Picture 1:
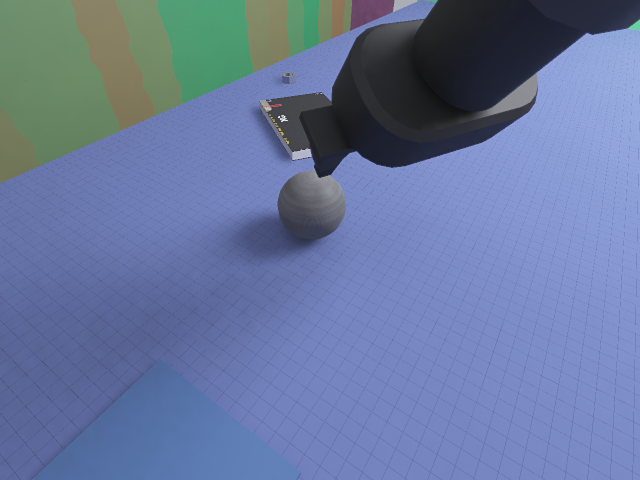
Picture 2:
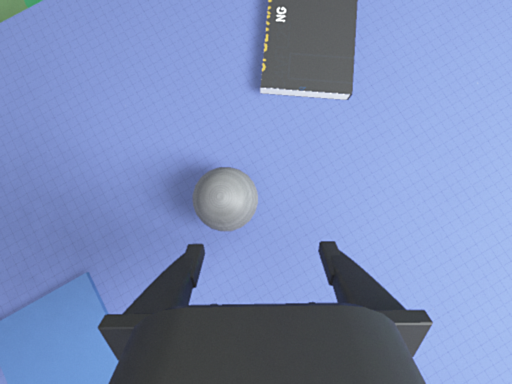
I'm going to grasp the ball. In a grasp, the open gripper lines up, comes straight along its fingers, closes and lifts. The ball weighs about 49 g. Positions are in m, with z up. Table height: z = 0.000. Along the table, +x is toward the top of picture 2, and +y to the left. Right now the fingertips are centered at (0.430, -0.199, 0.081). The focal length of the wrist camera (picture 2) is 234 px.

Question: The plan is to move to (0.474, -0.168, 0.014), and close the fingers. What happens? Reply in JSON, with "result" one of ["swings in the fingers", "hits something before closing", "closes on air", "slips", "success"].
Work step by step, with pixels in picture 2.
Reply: Open fingertips: (189, 188) and (264, 186)
Their height above the table: 0.014 m
Way in: clear.
The fingers overlap it by 0.044 m from their tips.
Width at the pads: 0.053 m
Once gripped, the pads press on it head-on.
Weight: about 49 g
Center of mass: (225, 198)
The pads can hold that.
Answer: {"result": "success"}

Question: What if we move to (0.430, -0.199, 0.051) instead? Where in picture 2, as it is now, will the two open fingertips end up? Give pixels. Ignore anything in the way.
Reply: (214, 242) and (308, 240)

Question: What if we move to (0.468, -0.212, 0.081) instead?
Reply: (228, 185) and (339, 182)

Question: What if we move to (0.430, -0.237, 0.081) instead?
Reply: (270, 248) and (385, 246)

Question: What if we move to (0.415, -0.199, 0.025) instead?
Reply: (220, 258) and (302, 257)

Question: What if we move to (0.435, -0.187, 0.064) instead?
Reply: (193, 238) and (293, 236)

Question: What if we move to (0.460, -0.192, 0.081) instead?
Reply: (195, 198) and (306, 195)

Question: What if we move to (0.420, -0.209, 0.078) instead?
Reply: (223, 265) and (335, 263)

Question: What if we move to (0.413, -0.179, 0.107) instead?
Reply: (150, 294) and (290, 292)
